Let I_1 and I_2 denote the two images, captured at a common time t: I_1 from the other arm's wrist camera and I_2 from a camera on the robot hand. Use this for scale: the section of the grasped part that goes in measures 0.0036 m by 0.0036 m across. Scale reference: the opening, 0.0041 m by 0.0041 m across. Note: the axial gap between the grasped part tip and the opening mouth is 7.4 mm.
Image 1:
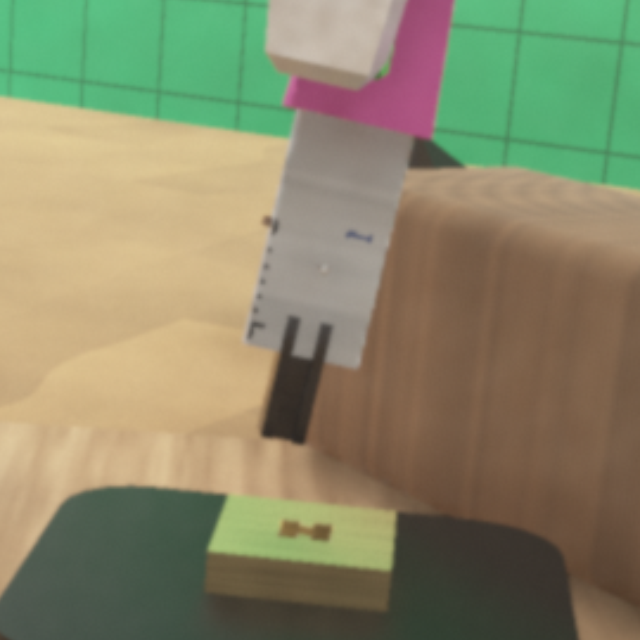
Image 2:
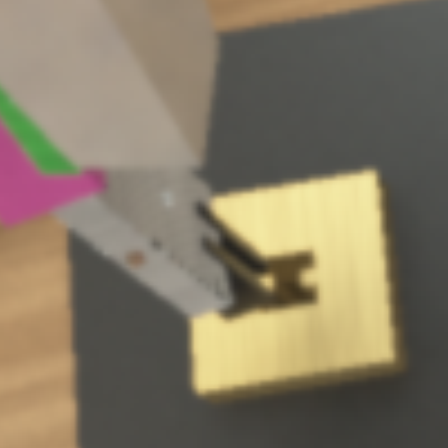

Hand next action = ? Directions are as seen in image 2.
Swing the grasped part's tail end 9° to the right and 7° toward the bottom of the picture, pivoting on its tip. Turn it 9° clockwise, as seen from its tail end. Shift the grasped part 2.8 mm toward the top of the picture. Then slide it straight in.

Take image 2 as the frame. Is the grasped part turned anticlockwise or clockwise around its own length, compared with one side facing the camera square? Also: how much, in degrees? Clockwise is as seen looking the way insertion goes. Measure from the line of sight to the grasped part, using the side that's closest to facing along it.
clockwise, 34°
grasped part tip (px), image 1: (280, 437)
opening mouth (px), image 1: (305, 530)
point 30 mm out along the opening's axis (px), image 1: (338, 161)
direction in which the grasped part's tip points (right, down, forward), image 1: [-0.22, 0.96, 0.17]
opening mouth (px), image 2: (287, 280)
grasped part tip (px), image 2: (248, 290)
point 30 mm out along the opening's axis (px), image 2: (131, 142)
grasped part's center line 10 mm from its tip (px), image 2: (177, 232)
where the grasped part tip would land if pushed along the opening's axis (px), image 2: (281, 318)
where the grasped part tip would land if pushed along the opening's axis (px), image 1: (272, 524)
